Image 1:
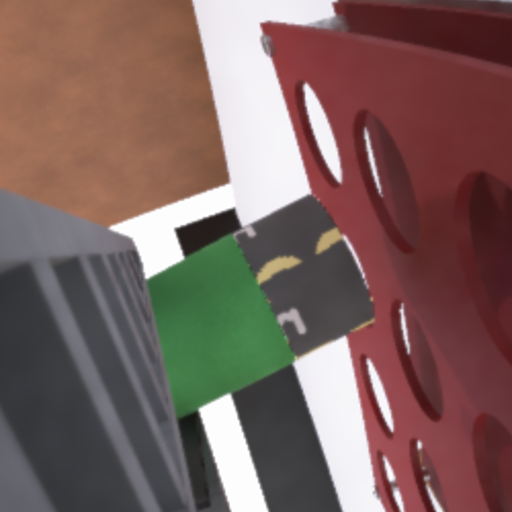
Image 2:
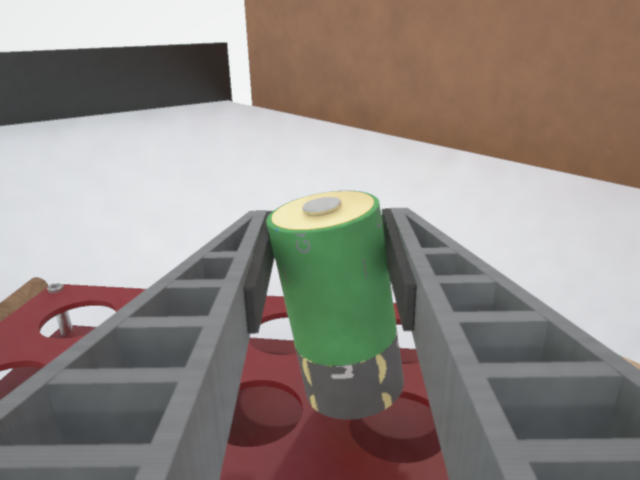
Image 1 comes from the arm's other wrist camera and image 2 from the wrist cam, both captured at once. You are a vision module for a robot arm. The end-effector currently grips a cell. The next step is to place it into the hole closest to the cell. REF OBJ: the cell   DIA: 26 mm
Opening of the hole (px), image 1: (384, 182)
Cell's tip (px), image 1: (342, 256)
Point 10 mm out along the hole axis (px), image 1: (333, 199)
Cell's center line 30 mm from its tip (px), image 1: (197, 331)
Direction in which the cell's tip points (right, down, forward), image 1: [0.87, -0.45, -0.21]
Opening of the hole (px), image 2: (398, 423)
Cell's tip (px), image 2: (354, 385)
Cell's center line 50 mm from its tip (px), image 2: (322, 208)
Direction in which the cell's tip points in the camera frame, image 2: [0.17, 0.91, 0.38]
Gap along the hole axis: 11 mm
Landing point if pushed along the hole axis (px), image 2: (354, 416)
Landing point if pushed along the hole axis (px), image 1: (394, 238)
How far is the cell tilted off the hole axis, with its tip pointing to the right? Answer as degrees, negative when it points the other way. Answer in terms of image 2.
9
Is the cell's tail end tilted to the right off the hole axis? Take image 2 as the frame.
No
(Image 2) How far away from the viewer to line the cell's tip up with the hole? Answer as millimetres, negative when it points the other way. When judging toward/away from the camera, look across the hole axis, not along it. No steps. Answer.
-2
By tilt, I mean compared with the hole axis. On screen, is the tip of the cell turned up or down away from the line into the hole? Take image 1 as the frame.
up
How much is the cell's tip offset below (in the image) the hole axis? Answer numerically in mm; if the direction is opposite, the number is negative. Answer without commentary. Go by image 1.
10
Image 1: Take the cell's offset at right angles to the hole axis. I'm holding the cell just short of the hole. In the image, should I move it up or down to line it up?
up
